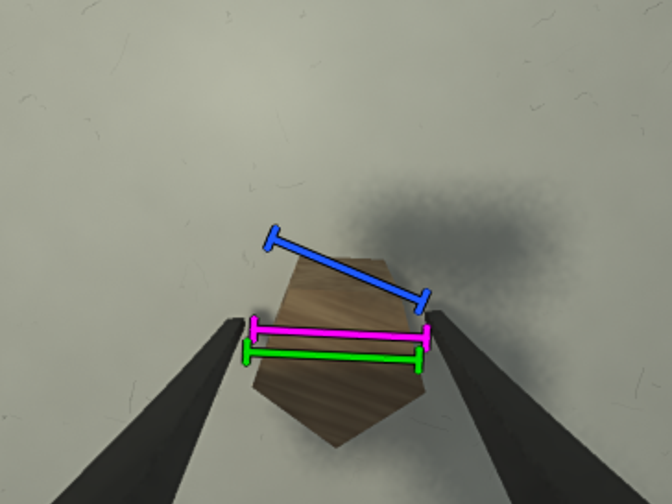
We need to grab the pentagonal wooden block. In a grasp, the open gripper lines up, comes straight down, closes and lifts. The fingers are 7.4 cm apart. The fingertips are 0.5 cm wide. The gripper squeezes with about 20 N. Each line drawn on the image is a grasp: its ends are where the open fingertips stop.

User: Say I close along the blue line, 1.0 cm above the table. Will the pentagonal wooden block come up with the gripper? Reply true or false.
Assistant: false
